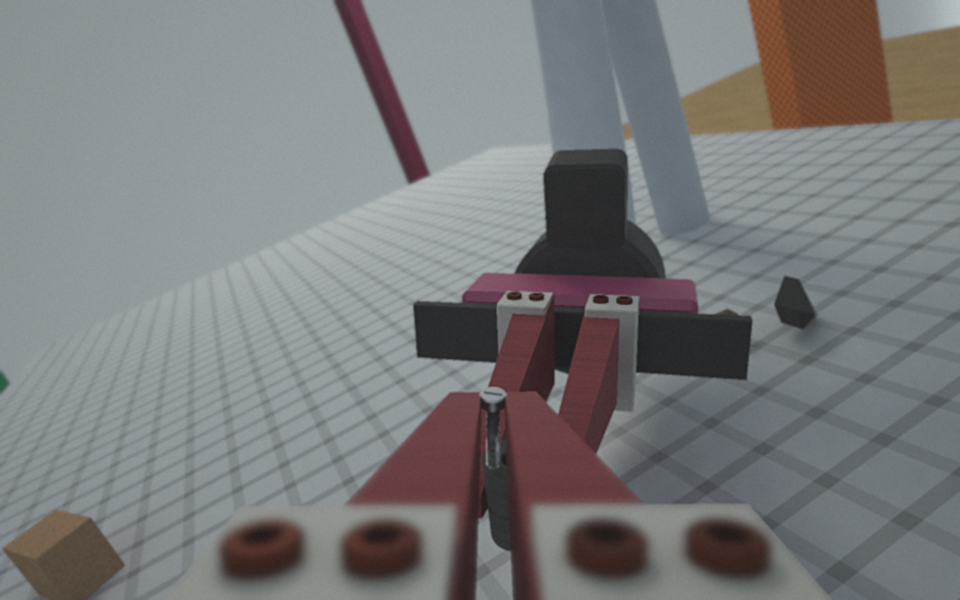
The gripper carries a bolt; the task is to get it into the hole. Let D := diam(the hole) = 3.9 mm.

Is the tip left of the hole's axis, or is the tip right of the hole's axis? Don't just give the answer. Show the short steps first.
Tip at (493, 464), hole at (509, 458)
Gap along the axis ≈ 1.3 mm
Pushed straight in, it lands at (493, 469)
Its miss has a component of 16.8 px left
Scale that way ≈ 4.52 px/mm
Offset = 16.8 / 4.52 = 3.7 mm
Answer: Left

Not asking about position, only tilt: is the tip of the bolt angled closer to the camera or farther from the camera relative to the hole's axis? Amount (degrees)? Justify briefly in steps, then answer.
If it were straight, the bolt would be seen about 47° from end-on
It's seen about 50° from end-on
Its back end leans 50 - 47 = 3° farther from the camera, so its tip points closer to the camera
Answer: 3° closer

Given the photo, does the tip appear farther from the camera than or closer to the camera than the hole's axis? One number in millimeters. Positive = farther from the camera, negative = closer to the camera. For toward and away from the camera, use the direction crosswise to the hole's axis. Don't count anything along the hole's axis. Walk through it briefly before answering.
Tip at (493, 464), hole at (509, 458)
Gap along the axis ≈ 1.3 mm
Pushed straight in, it lands at (493, 469)
Its miss has a component of 9.3 px closer to the camera
Scale that way ≈ 3.18 px/mm
Offset = 9.3 / 3.18 = 2.9 mm
Answer: -2.9

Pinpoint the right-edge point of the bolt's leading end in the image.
(500, 464)

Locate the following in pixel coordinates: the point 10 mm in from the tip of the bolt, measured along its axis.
(493, 427)

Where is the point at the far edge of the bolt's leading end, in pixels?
(493, 460)

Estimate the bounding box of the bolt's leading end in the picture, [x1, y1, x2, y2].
[486, 460, 500, 469]

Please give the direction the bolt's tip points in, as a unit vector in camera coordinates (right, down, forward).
[0.01, 0.89, 0.45]

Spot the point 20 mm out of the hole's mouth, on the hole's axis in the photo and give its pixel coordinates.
(502, 386)

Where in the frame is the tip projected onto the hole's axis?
(509, 453)
